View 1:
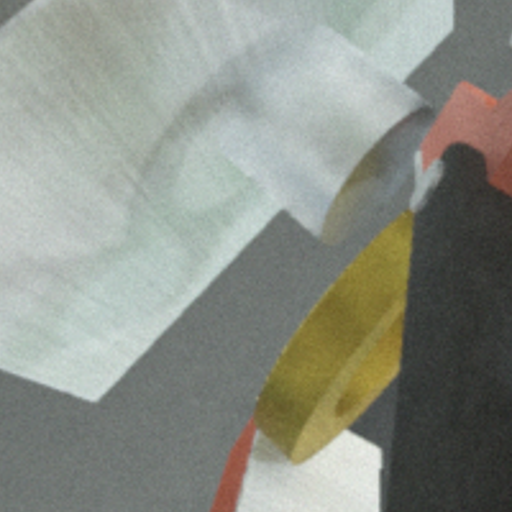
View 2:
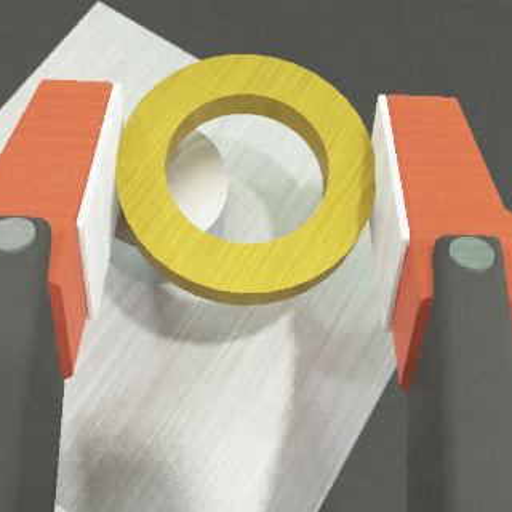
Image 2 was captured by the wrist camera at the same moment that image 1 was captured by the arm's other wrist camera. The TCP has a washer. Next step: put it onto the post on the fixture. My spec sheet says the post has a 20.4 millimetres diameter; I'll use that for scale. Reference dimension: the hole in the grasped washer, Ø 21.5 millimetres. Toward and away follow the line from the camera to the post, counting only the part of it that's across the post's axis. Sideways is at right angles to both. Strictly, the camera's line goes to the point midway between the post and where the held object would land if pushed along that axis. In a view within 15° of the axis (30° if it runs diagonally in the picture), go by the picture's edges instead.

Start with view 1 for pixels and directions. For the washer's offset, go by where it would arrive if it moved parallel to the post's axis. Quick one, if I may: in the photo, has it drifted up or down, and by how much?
Down, 12.5 mm
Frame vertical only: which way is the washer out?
Toward the bottom
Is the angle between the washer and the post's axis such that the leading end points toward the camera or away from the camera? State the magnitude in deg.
0°
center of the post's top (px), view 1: (381, 175)
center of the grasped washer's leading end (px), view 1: (361, 303)
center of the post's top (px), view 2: (157, 181)
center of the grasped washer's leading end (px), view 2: (245, 183)
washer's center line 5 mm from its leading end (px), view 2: (247, 168)
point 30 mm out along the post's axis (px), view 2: (149, 75)
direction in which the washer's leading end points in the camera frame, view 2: [-0.09, 0.45, 0.89]
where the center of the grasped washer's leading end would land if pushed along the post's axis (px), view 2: (241, 203)
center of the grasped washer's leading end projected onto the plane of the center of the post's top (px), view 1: (315, 261)
